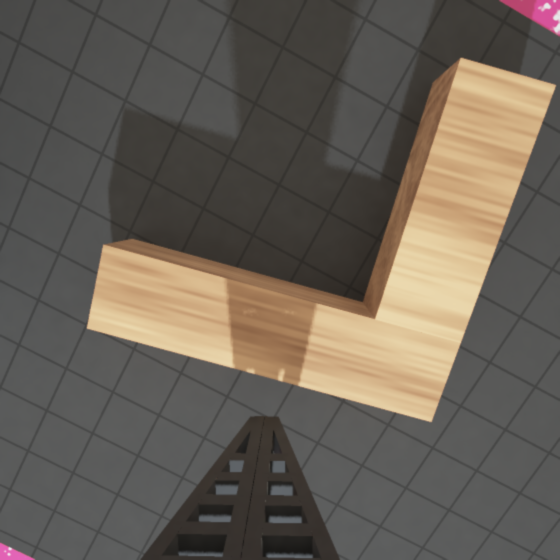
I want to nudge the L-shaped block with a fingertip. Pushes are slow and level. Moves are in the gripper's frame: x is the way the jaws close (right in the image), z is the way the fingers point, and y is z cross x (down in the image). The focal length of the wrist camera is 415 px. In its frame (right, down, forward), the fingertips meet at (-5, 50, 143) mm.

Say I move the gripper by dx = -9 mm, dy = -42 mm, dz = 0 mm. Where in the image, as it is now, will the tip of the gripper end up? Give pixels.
(234, 306)

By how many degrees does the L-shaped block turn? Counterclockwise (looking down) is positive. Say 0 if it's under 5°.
-17

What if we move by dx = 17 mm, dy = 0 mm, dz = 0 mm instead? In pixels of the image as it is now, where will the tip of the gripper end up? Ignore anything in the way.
(313, 425)

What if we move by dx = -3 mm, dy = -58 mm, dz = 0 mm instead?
(253, 256)

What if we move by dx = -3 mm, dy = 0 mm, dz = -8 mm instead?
(253, 436)
